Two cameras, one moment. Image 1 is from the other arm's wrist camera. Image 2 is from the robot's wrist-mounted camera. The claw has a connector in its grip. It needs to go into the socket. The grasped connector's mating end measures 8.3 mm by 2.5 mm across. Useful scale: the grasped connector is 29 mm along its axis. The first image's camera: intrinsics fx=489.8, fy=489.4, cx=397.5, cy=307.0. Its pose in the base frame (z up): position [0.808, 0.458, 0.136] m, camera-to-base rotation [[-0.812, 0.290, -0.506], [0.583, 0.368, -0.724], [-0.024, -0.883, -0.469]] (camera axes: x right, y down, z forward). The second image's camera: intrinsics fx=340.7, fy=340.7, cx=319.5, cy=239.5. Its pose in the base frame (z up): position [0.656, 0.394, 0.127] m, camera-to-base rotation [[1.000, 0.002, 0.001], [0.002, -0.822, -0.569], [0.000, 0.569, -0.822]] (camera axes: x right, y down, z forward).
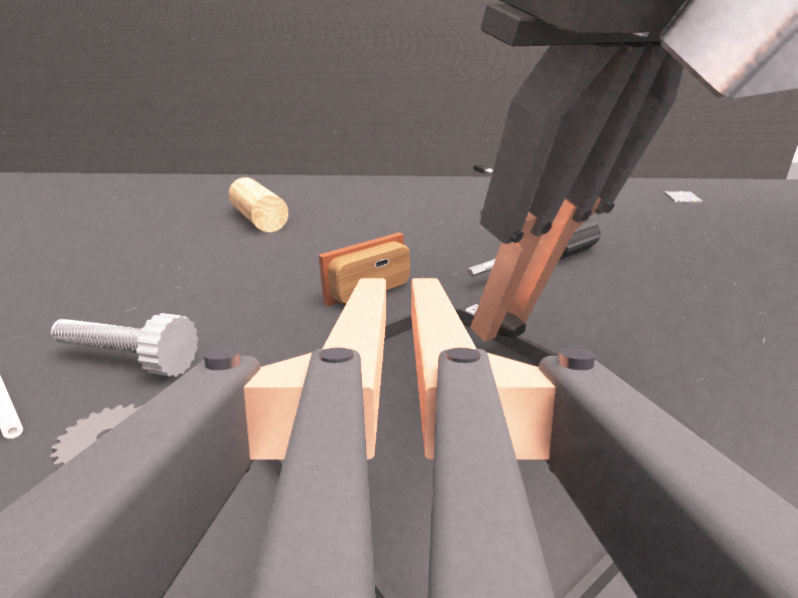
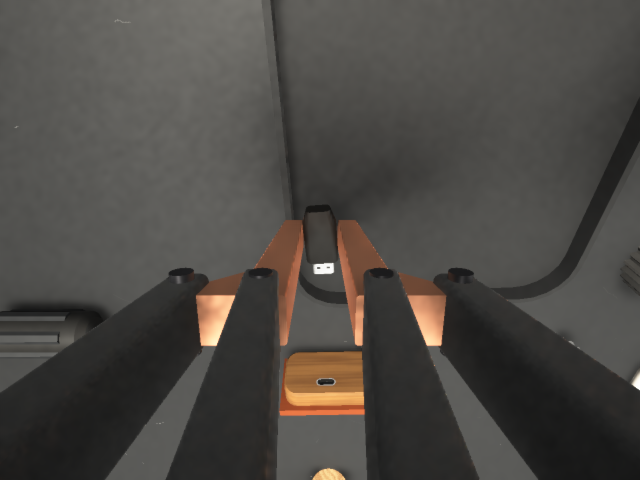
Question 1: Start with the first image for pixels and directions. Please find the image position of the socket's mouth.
(381, 263)

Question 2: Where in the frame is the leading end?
(471, 308)

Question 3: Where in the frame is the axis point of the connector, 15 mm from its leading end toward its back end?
(495, 319)

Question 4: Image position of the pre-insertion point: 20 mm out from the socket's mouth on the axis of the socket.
(402, 273)

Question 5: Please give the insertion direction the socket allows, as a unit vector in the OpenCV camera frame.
[-0.61, -0.36, 0.71]

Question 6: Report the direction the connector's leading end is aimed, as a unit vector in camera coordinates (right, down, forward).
[-0.65, -0.34, 0.68]

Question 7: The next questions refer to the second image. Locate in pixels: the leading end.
(324, 272)

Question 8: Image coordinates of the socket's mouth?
(325, 381)

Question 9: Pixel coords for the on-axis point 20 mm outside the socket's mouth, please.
(325, 358)

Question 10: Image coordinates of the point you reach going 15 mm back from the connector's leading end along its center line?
(321, 241)

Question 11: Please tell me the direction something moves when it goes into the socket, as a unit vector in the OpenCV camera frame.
[0.03, 0.82, 0.57]

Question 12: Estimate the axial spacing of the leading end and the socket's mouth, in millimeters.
75.4 mm

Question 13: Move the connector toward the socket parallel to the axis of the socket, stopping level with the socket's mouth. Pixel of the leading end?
(327, 382)

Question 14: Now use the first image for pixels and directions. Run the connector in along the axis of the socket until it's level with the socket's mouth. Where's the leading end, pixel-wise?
(381, 262)

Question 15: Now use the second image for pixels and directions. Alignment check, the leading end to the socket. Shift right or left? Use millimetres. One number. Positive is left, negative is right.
0.7

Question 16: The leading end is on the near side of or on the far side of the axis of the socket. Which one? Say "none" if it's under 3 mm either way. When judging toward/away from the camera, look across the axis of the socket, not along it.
none

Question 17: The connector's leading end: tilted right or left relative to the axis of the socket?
right

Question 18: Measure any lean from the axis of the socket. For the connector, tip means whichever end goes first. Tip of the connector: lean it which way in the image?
Left
